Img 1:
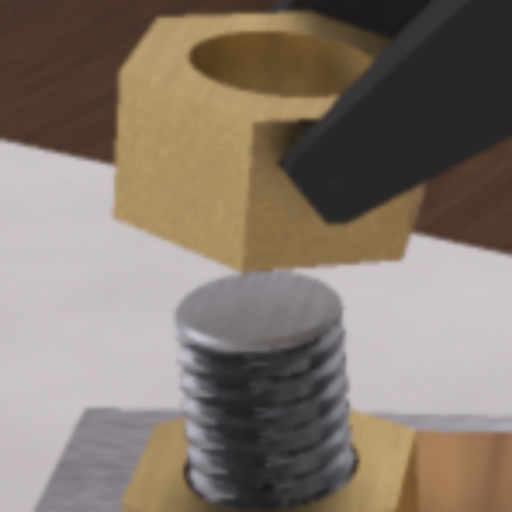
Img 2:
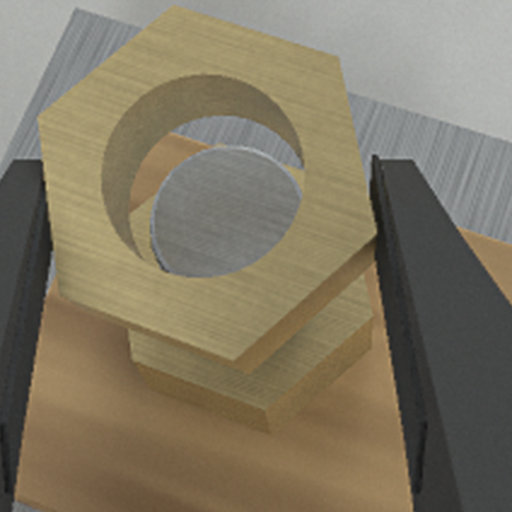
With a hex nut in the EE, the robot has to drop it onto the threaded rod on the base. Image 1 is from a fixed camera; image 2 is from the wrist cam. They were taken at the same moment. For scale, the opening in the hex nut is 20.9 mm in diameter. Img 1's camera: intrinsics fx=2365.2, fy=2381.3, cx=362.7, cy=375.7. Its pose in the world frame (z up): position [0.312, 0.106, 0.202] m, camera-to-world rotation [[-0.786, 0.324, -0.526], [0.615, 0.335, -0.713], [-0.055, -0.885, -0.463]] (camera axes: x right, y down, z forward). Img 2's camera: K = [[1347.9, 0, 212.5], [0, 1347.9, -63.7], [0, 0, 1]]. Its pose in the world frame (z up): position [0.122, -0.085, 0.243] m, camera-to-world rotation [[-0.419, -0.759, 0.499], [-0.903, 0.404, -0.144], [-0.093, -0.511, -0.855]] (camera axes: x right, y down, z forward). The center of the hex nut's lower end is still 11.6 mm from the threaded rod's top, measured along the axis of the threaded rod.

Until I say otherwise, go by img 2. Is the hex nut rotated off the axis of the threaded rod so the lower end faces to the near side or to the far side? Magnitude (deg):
Far side, 8 degrees
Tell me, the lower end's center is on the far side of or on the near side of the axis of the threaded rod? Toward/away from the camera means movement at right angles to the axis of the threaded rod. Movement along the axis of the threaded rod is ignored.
Near side
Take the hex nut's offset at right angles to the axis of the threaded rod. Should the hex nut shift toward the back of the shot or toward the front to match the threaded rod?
Toward the back
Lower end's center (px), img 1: (271, 208)
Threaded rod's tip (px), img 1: (257, 305)
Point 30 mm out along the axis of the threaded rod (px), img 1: (236, 53)
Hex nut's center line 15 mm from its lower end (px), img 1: (282, 80)
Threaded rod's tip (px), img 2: (228, 218)
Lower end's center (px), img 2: (220, 205)
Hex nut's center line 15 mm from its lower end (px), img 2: (204, 177)
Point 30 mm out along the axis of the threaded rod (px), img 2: (203, 120)
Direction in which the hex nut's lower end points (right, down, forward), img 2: [0.11, 0.38, 0.92]
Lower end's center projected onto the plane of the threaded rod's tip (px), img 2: (228, 238)
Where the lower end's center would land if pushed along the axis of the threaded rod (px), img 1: (279, 301)
